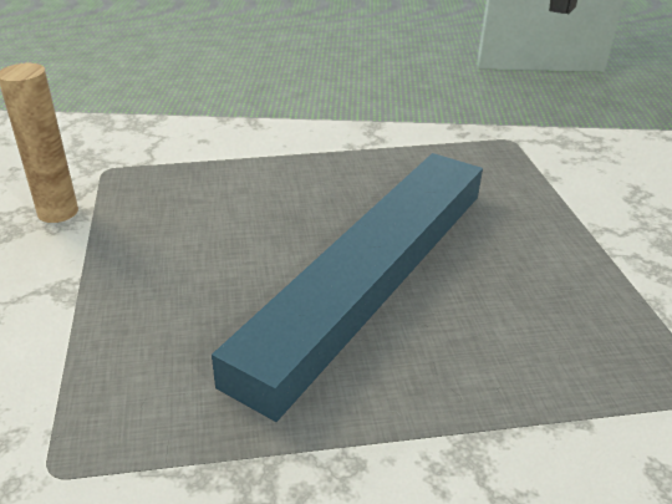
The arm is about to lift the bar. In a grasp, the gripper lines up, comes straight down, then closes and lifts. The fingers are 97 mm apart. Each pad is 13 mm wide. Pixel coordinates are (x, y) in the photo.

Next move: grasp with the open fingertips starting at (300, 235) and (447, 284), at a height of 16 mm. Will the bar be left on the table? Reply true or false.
false
